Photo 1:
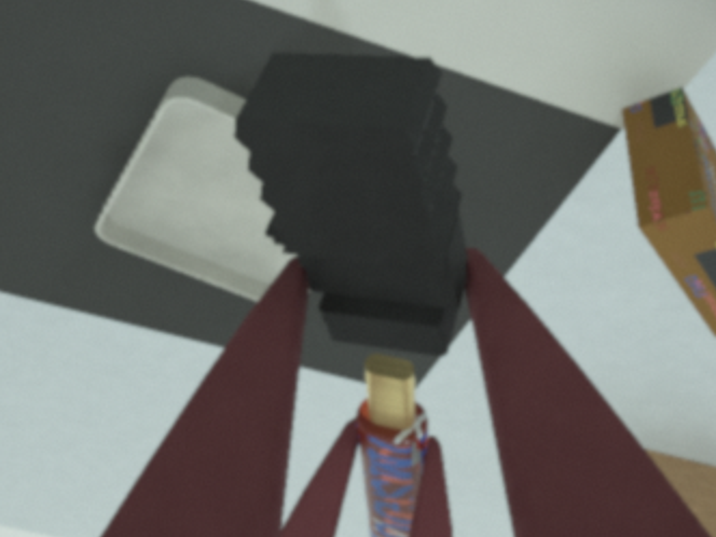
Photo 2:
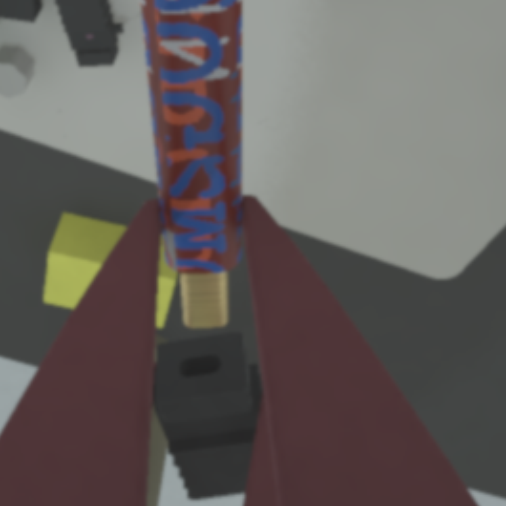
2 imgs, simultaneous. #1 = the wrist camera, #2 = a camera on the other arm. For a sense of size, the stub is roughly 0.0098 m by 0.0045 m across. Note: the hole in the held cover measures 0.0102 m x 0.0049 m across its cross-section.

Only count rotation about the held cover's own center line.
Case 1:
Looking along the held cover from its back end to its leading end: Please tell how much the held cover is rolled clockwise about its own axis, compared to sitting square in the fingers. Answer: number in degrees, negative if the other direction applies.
17
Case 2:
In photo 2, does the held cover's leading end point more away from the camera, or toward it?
toward
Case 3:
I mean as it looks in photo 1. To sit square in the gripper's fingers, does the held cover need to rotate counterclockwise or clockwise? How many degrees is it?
counterclockwise, 17°
